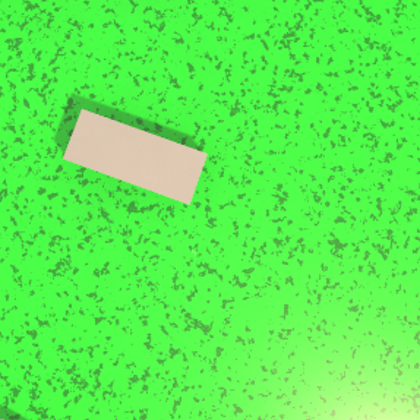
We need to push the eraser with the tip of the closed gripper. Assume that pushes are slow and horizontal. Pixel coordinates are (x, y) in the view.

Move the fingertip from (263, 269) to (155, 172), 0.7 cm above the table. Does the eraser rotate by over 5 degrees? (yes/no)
no
